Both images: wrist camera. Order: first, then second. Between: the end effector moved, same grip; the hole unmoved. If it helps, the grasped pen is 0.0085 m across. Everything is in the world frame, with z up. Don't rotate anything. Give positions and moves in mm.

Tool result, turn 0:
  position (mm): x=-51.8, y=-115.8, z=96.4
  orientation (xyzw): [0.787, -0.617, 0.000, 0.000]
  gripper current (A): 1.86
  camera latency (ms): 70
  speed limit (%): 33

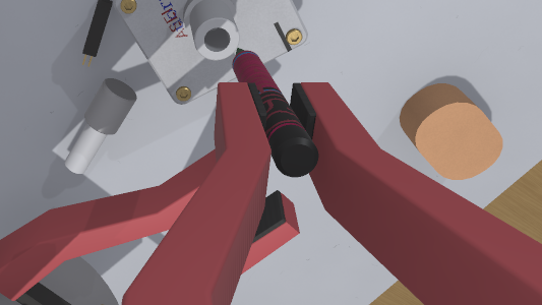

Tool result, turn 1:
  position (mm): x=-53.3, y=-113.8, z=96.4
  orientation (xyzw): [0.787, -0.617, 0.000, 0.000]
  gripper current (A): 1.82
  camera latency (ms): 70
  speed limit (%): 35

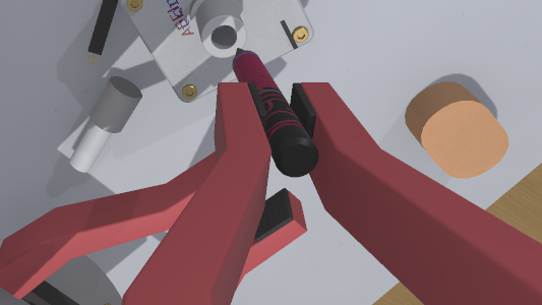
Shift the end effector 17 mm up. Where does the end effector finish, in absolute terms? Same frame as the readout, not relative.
x=-53.3, y=-113.8, z=113.4
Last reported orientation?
[0.787, -0.617, 0.000, 0.000]
